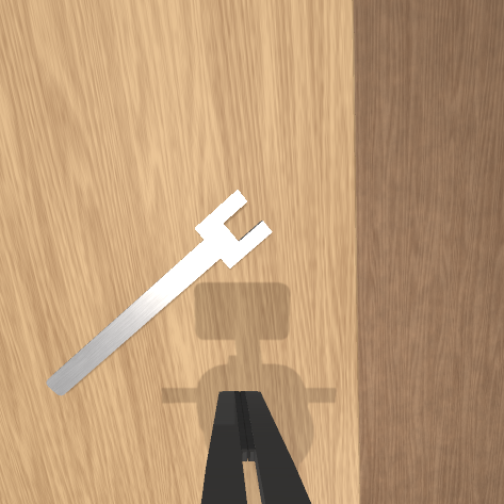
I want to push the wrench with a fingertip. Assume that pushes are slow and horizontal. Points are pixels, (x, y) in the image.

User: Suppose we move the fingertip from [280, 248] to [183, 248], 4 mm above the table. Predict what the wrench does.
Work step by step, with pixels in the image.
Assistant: In the image, it goes mostly left.
The center of mass is at [158, 295].
The push's line passes above the center of mass.
Pushing left, above the center of mass, turns it counterclockwise.
Answer: It slides, and turns counterclockwise by about 15° (seen from above).
